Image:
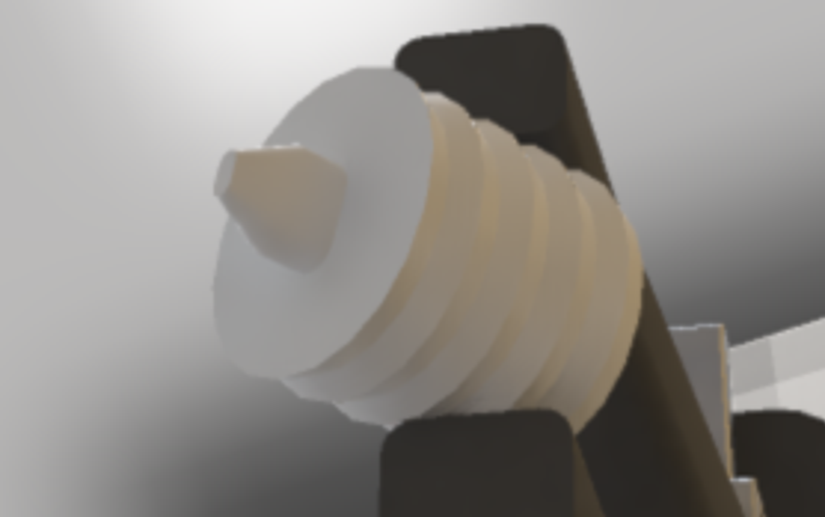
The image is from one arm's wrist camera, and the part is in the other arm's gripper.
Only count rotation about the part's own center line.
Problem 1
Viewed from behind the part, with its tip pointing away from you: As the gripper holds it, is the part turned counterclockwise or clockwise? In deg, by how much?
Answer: counterclockwise, 17°
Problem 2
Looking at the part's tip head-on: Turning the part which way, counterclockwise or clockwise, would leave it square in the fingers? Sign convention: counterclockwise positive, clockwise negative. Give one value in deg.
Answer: 17
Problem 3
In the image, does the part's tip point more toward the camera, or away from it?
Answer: toward
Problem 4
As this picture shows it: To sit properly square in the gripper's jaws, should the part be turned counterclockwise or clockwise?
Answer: counterclockwise
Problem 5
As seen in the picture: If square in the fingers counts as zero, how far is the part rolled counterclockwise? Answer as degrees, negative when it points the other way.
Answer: -17
